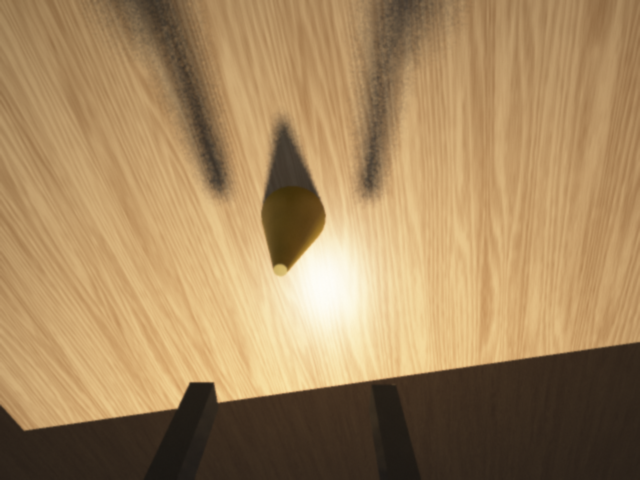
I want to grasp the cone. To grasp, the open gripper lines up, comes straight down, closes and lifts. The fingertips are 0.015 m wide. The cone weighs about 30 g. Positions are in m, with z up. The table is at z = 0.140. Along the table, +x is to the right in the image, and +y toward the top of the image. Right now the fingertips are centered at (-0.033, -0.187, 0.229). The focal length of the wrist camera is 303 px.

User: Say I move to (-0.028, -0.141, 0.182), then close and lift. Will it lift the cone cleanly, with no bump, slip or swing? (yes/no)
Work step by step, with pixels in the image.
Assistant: Open fingertips: (245, 247) and (372, 249)
Their height above the table: 0.042 m
Way in: clear.
The fingers overlap it by 0.025 m from their tips.
Width at the pads: 0.017 m
Once gripped, the pads press on it about 15° from head-on.
Weight: about 30 g
Center of mass: (290, 229), 0.001 m horizontally from the middle of where it's gripped
The pads can hold that.
Answer: yes
